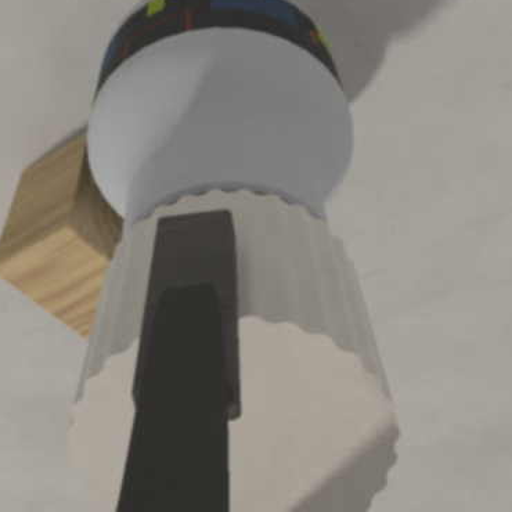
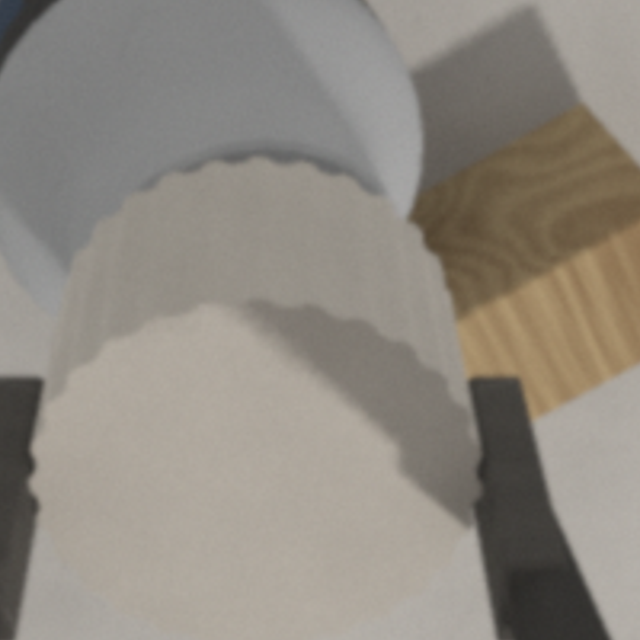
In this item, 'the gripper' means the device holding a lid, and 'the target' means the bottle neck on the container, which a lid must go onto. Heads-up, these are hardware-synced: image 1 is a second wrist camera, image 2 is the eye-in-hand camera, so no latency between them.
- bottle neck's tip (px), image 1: (227, 263)
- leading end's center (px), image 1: (230, 299)
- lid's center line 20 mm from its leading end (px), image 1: (232, 385)
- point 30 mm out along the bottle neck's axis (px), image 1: (234, 408)
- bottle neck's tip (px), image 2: (251, 293)
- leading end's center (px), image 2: (255, 330)
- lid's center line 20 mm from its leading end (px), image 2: (255, 426)
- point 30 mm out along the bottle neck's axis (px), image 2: (301, 427)
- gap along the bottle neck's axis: 9.6 mm
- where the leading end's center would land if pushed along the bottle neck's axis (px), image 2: (241, 291)
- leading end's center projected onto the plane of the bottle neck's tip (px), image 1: (228, 259)
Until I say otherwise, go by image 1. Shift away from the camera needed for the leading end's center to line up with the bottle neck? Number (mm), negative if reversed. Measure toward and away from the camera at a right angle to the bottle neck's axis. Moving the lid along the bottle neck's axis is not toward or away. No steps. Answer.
1.4
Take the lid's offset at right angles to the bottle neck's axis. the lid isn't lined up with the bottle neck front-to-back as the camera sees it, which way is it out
forward, toward the camera
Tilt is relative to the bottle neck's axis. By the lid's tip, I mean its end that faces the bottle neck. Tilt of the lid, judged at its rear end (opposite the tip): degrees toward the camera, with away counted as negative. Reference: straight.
11°
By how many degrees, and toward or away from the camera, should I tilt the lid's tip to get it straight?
11 degrees, toward the camera.
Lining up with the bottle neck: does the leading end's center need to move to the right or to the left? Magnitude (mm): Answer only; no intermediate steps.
0.3 mm left
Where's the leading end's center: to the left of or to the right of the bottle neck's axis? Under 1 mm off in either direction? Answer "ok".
ok
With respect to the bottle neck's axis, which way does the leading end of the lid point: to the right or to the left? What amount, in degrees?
2° right
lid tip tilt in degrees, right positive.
2
